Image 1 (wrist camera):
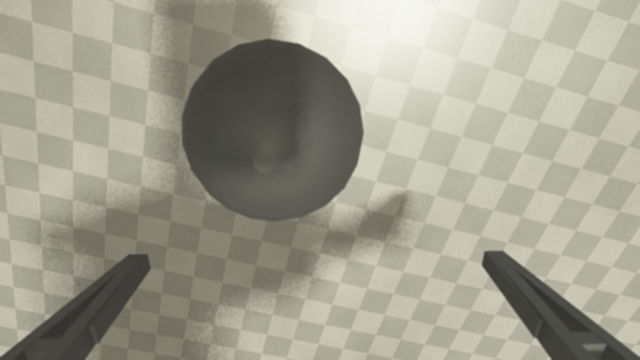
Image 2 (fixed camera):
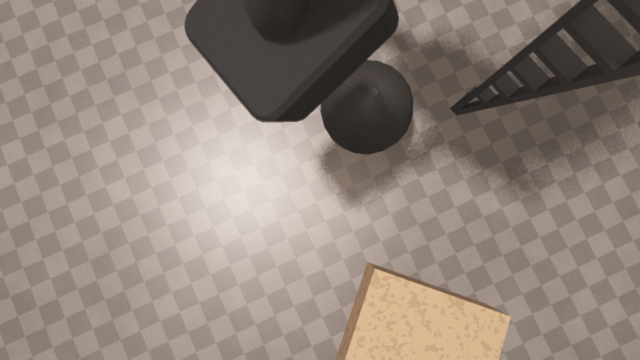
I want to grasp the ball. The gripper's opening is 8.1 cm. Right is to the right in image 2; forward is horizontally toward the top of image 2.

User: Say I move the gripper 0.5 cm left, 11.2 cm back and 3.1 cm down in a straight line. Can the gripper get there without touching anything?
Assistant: No
